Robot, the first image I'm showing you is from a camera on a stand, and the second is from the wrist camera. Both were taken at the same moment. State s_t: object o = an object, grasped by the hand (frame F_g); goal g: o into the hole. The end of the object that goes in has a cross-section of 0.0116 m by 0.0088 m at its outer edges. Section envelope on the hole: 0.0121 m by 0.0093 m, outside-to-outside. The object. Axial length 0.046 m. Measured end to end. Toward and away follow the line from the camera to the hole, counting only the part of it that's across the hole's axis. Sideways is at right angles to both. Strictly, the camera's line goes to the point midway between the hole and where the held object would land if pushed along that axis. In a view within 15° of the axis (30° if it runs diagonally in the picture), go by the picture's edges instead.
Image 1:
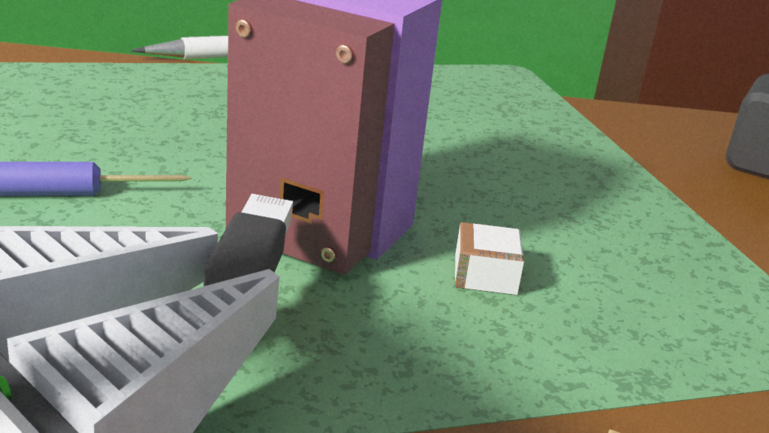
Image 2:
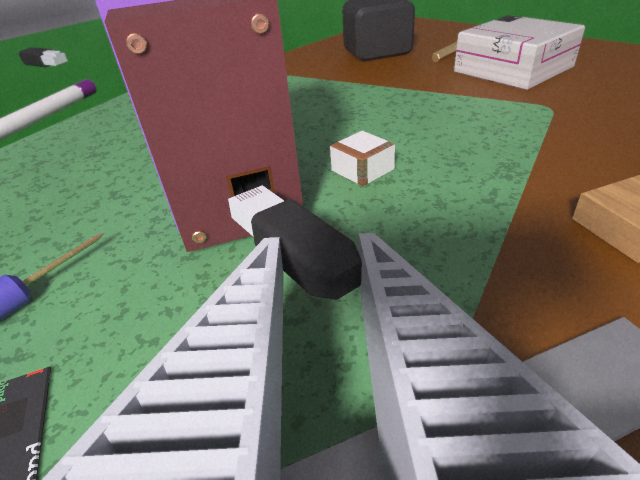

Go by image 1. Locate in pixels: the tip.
(271, 207)

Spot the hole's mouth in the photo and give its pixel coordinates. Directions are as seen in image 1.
(301, 198)

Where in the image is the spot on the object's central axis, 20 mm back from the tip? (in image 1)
(254, 242)

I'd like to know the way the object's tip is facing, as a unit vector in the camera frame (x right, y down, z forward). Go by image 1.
[0.11, -0.46, 0.88]

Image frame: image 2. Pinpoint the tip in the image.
(246, 201)

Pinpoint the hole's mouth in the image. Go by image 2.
(251, 183)

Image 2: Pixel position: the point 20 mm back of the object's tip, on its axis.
(284, 230)

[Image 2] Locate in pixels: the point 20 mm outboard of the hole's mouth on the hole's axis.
(264, 217)

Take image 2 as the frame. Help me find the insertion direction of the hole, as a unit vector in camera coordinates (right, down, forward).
[-0.32, -0.57, 0.76]

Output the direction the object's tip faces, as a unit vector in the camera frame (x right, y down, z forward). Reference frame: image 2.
[-0.61, -0.45, 0.65]

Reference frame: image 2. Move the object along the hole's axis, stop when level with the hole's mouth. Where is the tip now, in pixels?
(240, 184)

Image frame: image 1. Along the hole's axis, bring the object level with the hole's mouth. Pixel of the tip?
(291, 193)

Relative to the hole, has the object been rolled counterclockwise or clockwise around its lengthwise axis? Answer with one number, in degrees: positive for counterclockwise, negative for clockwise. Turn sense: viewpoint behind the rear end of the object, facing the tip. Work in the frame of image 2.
-2.8

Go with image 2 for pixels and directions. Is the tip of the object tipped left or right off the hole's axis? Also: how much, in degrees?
19.4° left

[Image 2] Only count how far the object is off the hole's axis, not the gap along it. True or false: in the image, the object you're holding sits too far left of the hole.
True

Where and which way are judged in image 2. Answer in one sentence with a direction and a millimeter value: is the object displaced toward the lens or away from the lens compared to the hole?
It is displaced 1.2 mm toward the lens.
